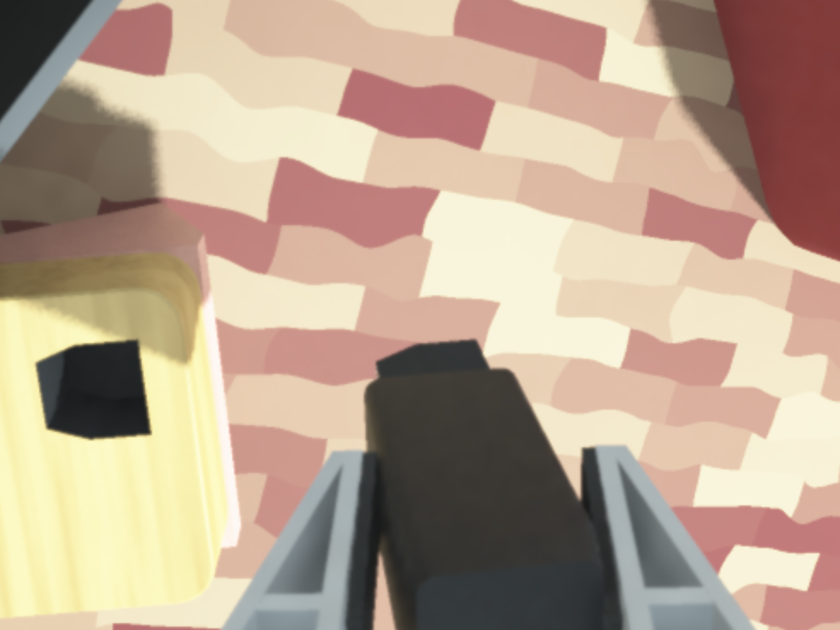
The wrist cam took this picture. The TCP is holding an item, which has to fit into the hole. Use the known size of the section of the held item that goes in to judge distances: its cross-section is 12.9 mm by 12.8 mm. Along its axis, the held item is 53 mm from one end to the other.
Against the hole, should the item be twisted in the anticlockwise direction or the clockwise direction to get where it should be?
anticlockwise
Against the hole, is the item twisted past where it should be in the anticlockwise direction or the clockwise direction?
clockwise
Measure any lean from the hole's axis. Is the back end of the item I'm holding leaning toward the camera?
Yes.
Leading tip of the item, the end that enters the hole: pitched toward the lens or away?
Away
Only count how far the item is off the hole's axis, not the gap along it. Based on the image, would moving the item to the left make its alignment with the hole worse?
No
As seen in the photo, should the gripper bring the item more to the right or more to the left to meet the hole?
It should bring it more to the left.
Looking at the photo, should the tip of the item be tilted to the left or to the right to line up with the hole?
To the right.
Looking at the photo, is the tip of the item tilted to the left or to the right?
To the left.
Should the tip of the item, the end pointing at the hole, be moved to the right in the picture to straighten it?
Yes
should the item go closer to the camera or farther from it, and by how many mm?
farther from the camera, 12 mm
